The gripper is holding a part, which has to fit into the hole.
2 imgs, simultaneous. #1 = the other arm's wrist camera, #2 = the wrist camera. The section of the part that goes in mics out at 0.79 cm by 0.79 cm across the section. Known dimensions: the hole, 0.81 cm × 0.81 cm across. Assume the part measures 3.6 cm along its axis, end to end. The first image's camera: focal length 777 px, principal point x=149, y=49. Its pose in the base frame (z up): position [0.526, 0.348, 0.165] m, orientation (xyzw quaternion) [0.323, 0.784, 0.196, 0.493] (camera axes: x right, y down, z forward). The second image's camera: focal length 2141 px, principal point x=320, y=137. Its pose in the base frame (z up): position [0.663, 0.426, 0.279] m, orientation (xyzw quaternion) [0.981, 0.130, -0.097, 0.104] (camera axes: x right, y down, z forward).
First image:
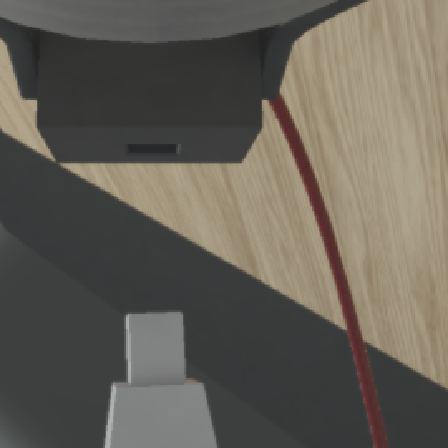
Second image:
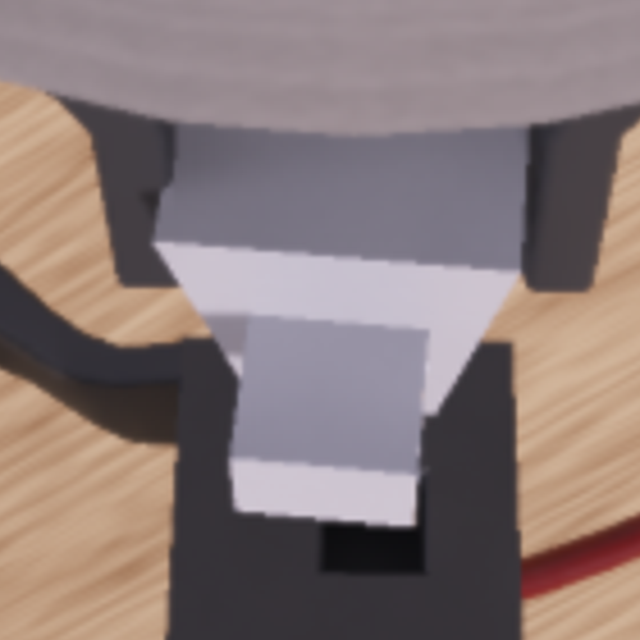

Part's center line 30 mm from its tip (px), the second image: x=353, y=159
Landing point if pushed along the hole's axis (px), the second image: x=348, y=519
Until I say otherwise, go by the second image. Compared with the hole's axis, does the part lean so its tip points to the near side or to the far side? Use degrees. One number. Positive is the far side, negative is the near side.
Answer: -2
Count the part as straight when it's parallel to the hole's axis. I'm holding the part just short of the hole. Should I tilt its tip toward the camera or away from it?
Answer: Away from the camera.
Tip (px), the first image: x=153, y=313
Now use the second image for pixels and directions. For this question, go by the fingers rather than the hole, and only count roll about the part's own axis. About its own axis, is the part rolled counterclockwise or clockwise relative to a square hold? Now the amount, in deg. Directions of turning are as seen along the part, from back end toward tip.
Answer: Clockwise, 5 degrees
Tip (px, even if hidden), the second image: x=352, y=388
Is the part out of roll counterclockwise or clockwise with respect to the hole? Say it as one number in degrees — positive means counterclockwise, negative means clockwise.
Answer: -5
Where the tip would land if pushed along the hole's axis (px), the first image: x=153, y=147
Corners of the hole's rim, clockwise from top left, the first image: x=127, y=144, x=177, y=144, x=176, y=155, x=128, y=155
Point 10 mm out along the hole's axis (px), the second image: x=376, y=474
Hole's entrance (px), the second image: x=373, y=521
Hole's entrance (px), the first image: x=152, y=150
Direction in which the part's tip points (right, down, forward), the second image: [0.01, 0.54, 0.84]
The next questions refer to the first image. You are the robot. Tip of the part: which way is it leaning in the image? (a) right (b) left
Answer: b
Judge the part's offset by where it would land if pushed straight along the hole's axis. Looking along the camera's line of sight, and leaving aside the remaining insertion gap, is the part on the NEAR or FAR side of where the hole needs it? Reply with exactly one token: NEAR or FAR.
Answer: NEAR
